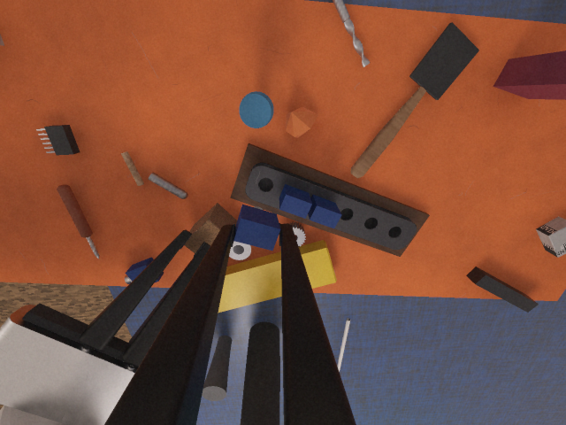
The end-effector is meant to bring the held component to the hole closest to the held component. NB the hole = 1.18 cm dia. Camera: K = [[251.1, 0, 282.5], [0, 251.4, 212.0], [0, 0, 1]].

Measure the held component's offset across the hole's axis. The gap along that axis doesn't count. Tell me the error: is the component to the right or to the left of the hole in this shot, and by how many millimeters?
To the left, 3.9 millimeters
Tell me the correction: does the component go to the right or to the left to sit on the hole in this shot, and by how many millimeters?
To the right, 3.9 millimeters
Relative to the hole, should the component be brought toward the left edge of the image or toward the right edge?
It should be brought toward the right edge.
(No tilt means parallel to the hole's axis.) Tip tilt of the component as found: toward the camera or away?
As found, the tip is tilted 6° away from the camera.
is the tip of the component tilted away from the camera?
yes
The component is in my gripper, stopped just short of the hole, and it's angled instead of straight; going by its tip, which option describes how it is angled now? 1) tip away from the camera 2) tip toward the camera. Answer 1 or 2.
1
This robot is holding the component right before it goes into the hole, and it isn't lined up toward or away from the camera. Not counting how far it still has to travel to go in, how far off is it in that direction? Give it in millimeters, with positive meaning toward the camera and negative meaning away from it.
-2.7 mm
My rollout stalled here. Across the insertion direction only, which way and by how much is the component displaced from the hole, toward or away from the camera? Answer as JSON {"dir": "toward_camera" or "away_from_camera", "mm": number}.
{"dir": "away_from_camera", "mm": 2.7}
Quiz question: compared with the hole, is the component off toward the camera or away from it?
Away from it
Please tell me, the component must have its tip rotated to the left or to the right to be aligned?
To the right.
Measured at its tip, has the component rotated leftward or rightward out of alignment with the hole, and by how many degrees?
Leftward, 4°
